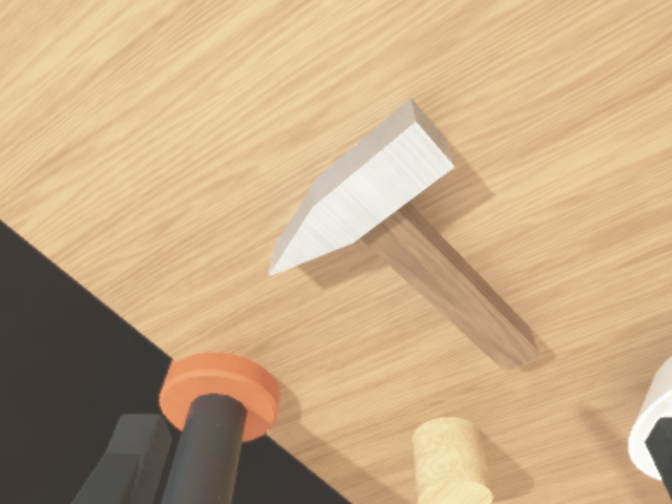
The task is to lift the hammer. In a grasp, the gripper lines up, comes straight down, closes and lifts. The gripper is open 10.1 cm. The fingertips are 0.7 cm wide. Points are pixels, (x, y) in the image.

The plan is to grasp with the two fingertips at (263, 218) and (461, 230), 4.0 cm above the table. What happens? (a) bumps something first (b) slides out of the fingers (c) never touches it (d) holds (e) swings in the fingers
c
